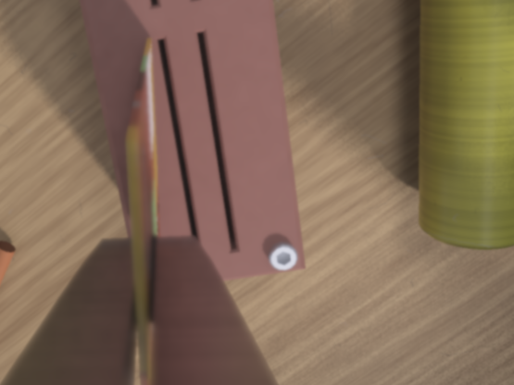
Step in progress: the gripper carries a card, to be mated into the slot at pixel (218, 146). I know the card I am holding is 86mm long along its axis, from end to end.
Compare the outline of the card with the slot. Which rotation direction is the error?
Clockwise
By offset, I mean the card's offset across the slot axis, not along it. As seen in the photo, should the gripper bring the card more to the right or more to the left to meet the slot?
It should bring it more to the right.
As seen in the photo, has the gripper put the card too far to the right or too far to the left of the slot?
It has put it too far to the left.
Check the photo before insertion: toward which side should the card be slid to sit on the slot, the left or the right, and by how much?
The right, 15 mm
